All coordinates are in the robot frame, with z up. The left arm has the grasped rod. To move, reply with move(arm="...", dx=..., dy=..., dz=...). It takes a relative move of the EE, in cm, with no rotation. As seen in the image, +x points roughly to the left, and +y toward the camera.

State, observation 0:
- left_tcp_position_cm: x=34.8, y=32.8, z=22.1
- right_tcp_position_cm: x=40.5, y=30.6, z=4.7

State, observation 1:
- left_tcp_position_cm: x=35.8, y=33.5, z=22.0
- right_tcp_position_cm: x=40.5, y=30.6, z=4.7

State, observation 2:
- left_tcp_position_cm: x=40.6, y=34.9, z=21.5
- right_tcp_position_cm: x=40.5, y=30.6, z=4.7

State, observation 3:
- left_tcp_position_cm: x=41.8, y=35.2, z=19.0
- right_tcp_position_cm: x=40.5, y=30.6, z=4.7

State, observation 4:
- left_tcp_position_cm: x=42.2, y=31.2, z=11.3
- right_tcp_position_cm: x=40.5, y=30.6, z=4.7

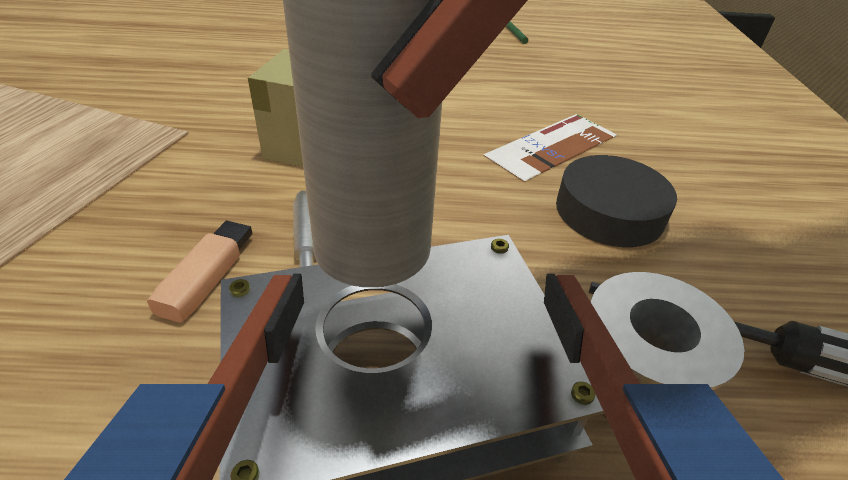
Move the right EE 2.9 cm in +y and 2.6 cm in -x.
move(arm="right", dx=-2.6, dy=2.9, dz=0.0)

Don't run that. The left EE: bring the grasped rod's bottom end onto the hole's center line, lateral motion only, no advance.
move(arm="left", dx=0.0, dy=0.0, dz=0.0)

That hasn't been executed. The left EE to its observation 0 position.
move(arm="left", dx=-7.4, dy=1.6, dz=10.8)
